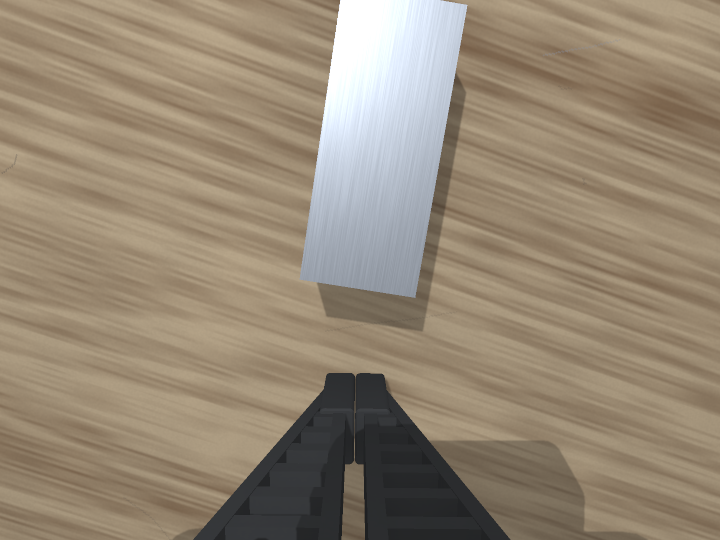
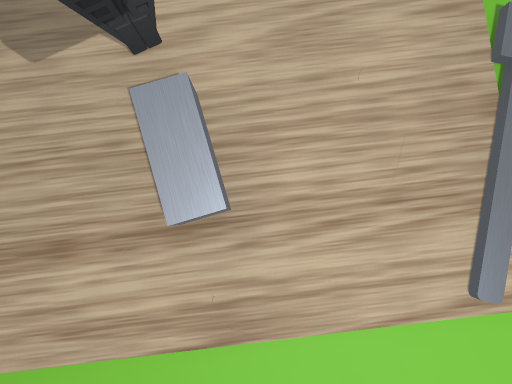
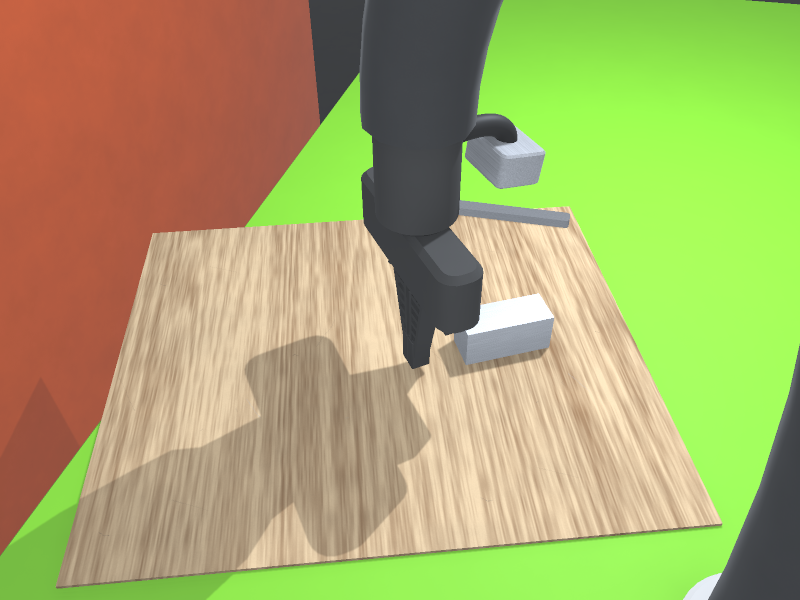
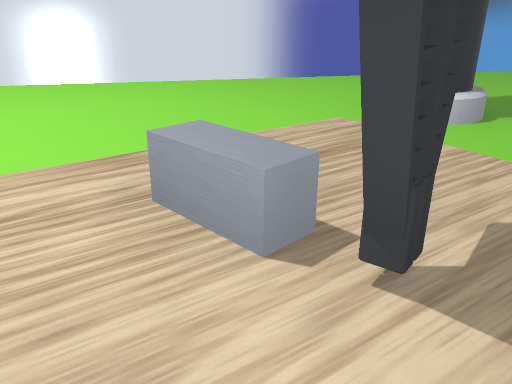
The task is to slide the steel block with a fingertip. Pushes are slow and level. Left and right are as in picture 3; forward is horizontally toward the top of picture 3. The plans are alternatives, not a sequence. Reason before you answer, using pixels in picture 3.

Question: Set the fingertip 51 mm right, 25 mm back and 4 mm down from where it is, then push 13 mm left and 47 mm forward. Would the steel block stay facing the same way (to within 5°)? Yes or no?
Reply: Center of mass: (502, 328)
Path: (485, 386) to (463, 342)
Looking along the push, its line passes 30 mm left of the center of mass.
Pushing on the left turns it clockwise.
Answer: No

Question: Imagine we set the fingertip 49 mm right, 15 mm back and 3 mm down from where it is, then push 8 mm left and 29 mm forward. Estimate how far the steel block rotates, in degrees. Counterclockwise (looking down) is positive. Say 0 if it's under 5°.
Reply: Center of mass: (502, 328)
Path: (481, 376) to (468, 349)
Looking along the push, its line passes 29 mm left of the center of mass.
Pushing on the left turns it clockwise.
Answer: -30

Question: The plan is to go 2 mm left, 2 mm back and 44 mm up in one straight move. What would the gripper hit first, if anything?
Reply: Path of the gripper's tip: (416, 359) to (413, 319)
Height above the table: 8 mm to 52 mm
Nothing is in the way.
Answer: Nothing

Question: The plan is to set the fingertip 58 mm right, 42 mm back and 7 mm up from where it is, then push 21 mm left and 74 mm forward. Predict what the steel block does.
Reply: Center of mass: (502, 328)
Path: (498, 393) to (463, 322)
Looking along the push, its line passes 27 mm left of the center of mass.
Pushing on the left turns it clockwise.
Answer: It slides, and turns clockwise by about 50° (seen from above).

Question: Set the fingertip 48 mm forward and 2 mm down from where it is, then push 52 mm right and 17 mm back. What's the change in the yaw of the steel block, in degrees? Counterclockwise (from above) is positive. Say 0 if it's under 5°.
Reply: Center of mass: (502, 328)
Path: (415, 318) to (480, 332)
Looking along the push, its line passes 1 mm left of the center of mass.
The fingertip meets that side 56° from head-on, so it slides along it, and the force ends up right of the center of mass.
That turns it counterclockwise.
Answer: 23
